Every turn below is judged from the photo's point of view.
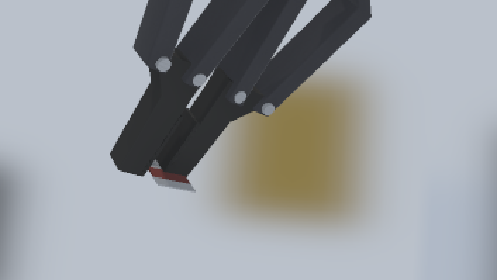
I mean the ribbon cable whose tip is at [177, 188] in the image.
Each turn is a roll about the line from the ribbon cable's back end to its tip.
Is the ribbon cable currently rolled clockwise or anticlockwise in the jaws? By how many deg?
Anticlockwise, 4°
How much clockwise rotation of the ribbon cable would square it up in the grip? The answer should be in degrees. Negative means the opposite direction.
+4
